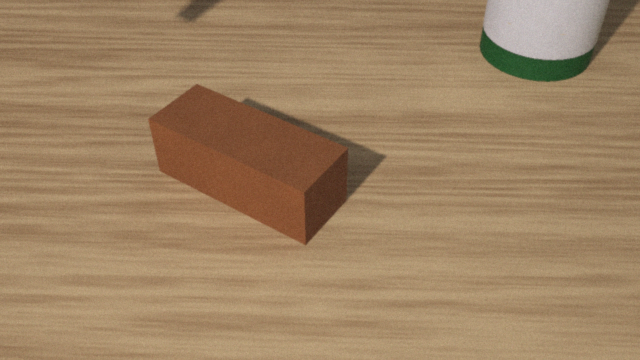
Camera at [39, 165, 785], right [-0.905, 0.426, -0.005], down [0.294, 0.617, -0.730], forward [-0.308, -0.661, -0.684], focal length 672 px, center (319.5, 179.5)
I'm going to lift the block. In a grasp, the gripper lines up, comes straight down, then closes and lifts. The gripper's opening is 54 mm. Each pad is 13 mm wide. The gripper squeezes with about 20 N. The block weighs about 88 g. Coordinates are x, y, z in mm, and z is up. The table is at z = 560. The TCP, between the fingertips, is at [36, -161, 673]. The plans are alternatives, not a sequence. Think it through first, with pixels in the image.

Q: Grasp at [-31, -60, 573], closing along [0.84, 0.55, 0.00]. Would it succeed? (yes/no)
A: Open fingertips: [215, 203] and [283, 137]
Their height above the table: 13 mm
Way in: clear.
The fingers overlap it by 20 mm from their tips.
Width at the pads: 33 mm
Once gripped, the pads press on it head-on.
Weight: about 88 g
Center of mass: [248, 160], 3 mm horizontally from the middle of where it's gripped
The pads can hold that.
Answer: yes

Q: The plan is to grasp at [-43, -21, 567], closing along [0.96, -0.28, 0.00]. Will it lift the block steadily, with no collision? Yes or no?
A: Open fingertips: [248, 231] and [369, 217]
Their height above the table: 7 mm
Way in: clear.
The fingers overlap it by 25 mm from their tips.
They meet a corner or a slope.
That's too steep for friction to hold.
Answer: No

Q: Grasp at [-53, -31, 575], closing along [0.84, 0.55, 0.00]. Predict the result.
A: Open fingertips: [288, 229] and [351, 157]
Their height above the table: 15 mm
Way in: clear.
The fingers overlap it by 18 mm from their tips.
Width at the pads: 33 mm
Once gripped, the pads press on it head-on.
Weight: about 88 g
Center of mass: [248, 160], 41 mm horizontally from the middle of where it's gripped
The pads can hold that.
Answer: It's held firmly, and lifts cleanly.

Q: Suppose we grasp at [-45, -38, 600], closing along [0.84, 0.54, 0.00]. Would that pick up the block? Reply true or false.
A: Open fingertips: [259, 180] and [330, 111]
Their height above the table: 40 mm
Way in: clear.
Between the pads: nothing. They close 7 mm short of it.
Answer: false

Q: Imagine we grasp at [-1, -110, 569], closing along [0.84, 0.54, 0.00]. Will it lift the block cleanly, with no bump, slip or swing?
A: Open fingertips: [123, 162] and [195, 105]
Their height above the table: 9 mm
Way in: clear.
Between the pads: nothing. They close 5 mm to the side of it.
Answer: No.

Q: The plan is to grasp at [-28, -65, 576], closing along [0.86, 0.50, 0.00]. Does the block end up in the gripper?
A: Open fingertips: [203, 192] and [277, 129]
Their height above the table: 16 mm
Way in: clear.
The fingers overlap it by 16 mm from their tips.
Width at the pads: 33 mm
Once gripped, the pads press on it head-on.
Weight: about 88 g
Center of mass: [248, 160], 3 mm horizontally from the middle of where it's gripped
The pads can hold that.
Answer: Yes

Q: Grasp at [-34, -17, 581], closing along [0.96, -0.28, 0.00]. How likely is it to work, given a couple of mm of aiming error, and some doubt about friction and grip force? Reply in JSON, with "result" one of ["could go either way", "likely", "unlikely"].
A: Open fingertips: [229, 221] and [356, 206]
Their height above the table: 21 mm
Way in: clear.
The fingers overlap it by 11 mm from their tips.
They only catch its edge, so the first finger pushes it aside.
Answer: {"result": "unlikely"}
